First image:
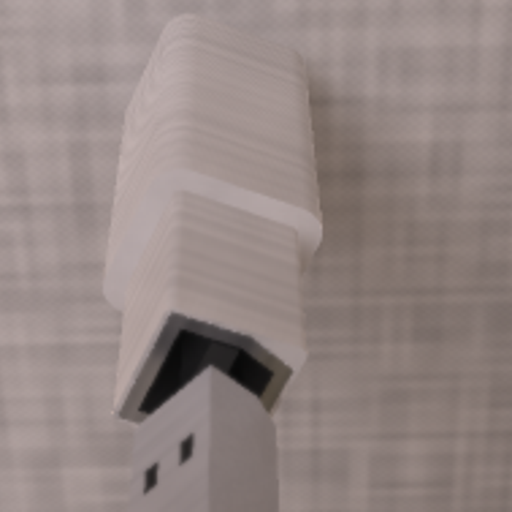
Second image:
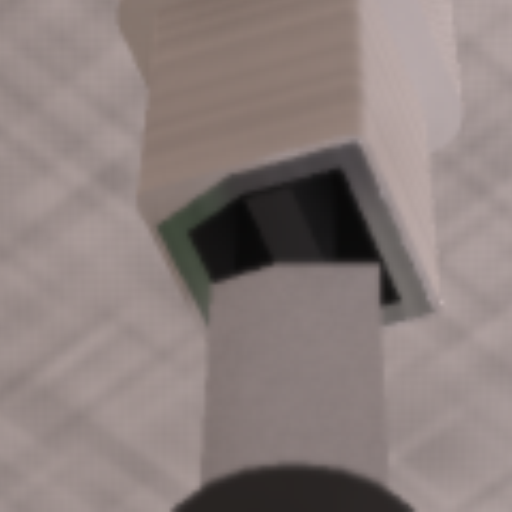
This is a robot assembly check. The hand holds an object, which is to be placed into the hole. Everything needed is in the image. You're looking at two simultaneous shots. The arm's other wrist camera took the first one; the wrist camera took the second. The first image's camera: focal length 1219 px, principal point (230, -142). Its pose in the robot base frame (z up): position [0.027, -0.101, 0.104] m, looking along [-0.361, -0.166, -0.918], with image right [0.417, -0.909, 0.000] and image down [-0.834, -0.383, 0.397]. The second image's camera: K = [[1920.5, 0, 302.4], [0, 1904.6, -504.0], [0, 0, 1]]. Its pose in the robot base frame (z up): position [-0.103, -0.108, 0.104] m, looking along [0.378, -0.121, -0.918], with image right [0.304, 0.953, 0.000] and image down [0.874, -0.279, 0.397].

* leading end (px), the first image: (211, 420)
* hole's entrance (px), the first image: (208, 385)
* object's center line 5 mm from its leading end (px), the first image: (210, 481)
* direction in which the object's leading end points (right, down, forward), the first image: [0.00, -0.40, 0.92]
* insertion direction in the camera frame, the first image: [0.00, -0.40, 0.92]
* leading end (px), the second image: (294, 327)
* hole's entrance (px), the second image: (290, 256)
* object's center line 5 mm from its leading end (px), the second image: (294, 421)
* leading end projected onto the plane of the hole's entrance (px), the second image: (295, 265)
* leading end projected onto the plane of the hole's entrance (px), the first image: (212, 379)
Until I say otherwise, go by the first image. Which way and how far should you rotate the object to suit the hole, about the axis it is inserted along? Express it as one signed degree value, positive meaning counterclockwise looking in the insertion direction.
+20°
